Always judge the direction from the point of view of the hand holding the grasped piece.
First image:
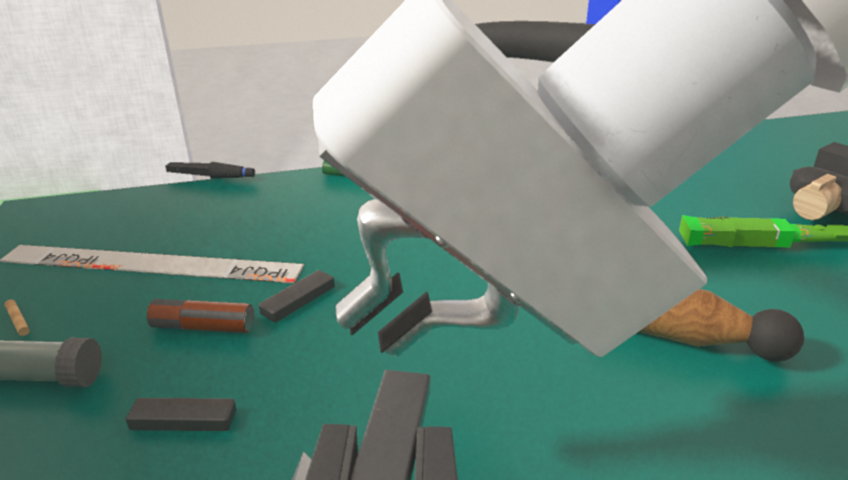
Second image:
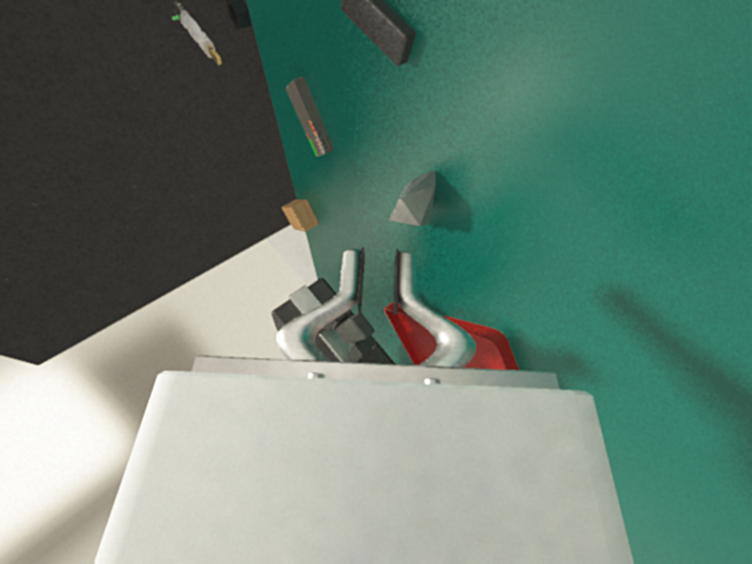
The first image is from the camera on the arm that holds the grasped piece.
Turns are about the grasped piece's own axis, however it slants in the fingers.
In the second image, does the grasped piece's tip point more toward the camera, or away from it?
toward
